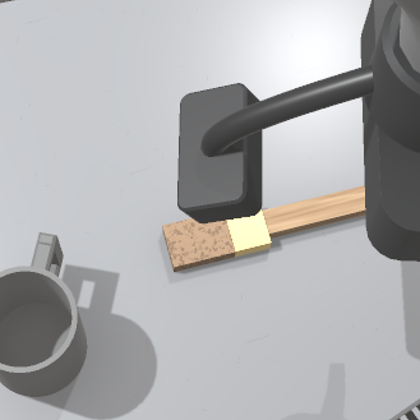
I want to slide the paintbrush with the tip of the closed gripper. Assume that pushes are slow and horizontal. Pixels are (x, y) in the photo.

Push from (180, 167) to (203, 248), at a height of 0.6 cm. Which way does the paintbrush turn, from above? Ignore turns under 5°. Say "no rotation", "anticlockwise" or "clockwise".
anticlockwise
